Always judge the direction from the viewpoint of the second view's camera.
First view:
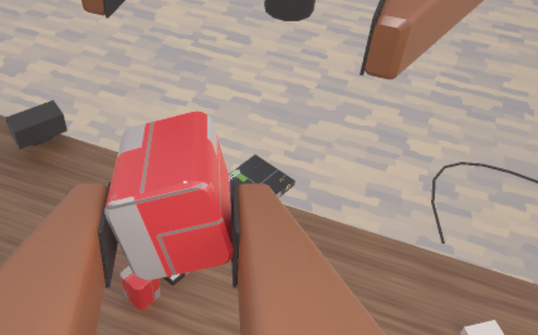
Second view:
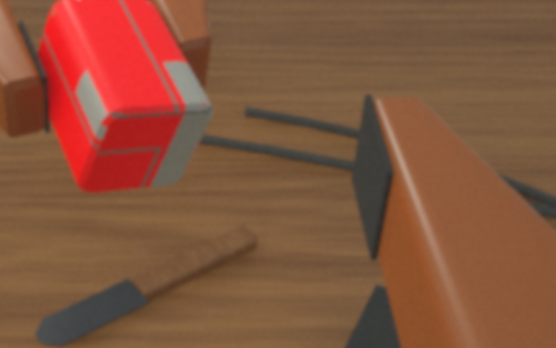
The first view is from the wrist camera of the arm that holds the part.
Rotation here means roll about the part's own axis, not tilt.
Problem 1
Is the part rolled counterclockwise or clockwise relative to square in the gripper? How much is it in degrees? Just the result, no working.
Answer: Clockwise, 16 degrees
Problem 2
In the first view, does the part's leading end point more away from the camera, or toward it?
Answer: Away
